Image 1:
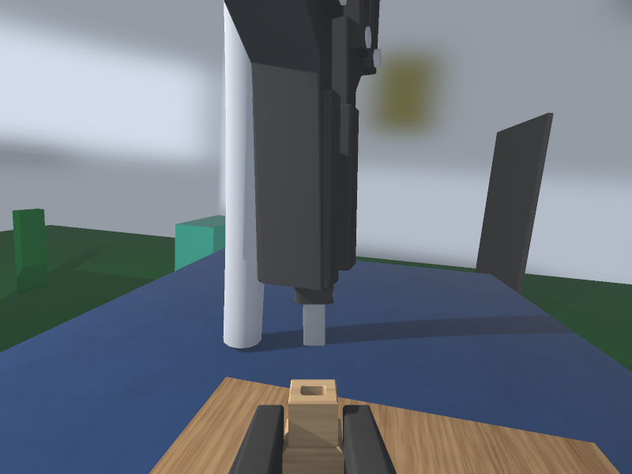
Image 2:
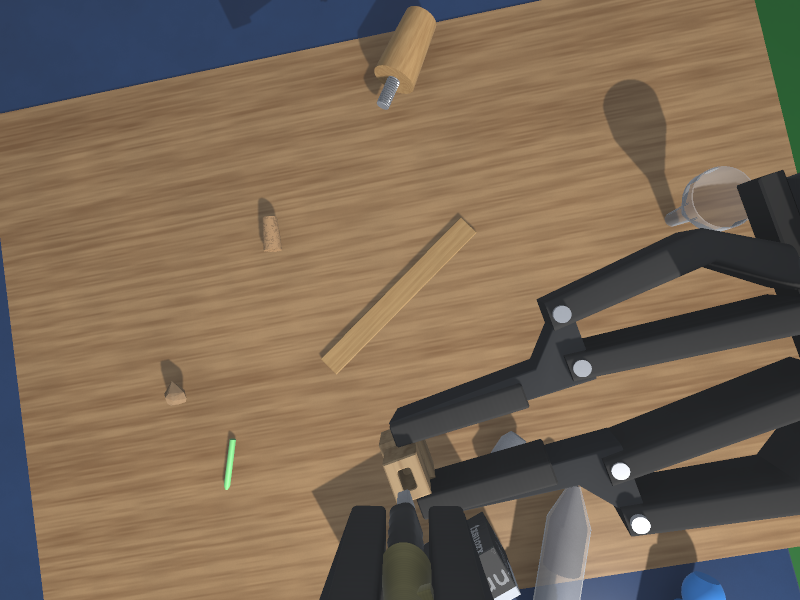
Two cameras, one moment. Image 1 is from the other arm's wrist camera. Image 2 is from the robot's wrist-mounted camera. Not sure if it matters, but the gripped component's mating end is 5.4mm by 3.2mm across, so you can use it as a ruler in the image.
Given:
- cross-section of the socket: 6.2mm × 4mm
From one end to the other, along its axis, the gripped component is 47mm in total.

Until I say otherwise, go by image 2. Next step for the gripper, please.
Twist the gripped component 2° counterclockwise, as seen from its rear end. Then slide it straight in.
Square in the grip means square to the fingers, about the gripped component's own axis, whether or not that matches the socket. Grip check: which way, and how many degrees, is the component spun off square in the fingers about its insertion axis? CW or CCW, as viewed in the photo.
CCW 18°
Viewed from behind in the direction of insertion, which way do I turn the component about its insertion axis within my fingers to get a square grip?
Clockwise
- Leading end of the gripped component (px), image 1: (314, 342)
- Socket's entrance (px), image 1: (313, 389)
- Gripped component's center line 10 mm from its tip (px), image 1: (314, 304)
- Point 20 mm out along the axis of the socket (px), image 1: (313, 316)
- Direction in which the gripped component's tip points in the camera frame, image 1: [0.01, 0.99, 0.17]
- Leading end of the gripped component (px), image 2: (406, 500)
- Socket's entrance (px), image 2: (406, 479)
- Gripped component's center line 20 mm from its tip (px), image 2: (406, 547)
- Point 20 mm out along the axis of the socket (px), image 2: (406, 515)
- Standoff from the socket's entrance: 13.0 mm
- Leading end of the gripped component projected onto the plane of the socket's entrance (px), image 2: (406, 478)
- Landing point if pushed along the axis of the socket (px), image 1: (314, 389)
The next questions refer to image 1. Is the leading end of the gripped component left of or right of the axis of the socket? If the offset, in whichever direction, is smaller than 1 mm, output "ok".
ok
